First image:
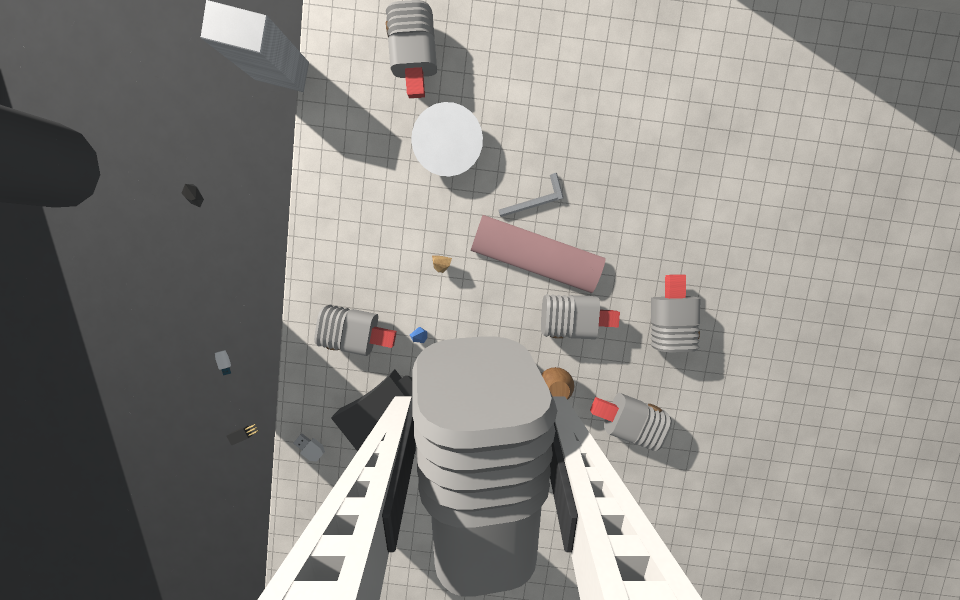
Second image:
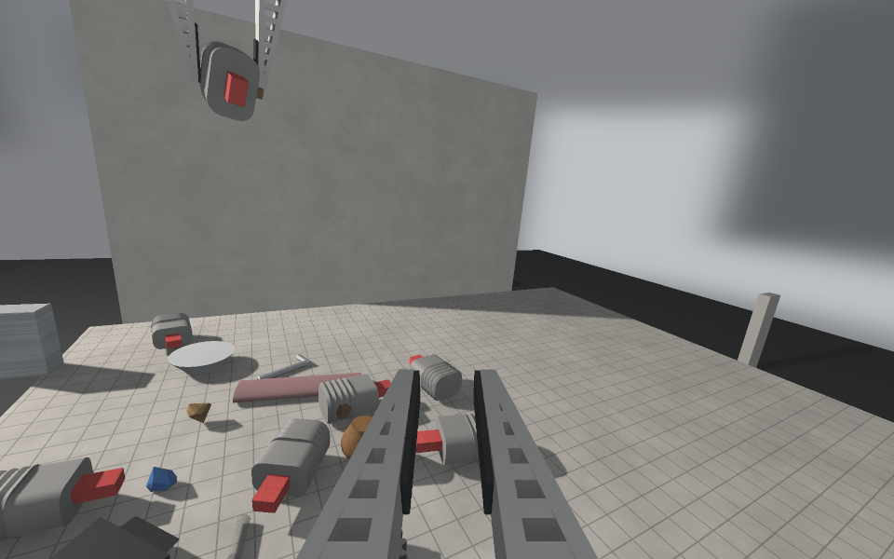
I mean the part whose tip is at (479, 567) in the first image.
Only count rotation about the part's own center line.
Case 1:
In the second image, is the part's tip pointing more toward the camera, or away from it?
toward

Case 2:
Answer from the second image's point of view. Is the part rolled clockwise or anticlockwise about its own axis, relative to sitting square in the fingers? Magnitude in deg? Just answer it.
clockwise, 9 degrees

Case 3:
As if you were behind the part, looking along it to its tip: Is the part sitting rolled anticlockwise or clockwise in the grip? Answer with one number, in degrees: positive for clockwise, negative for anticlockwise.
-9
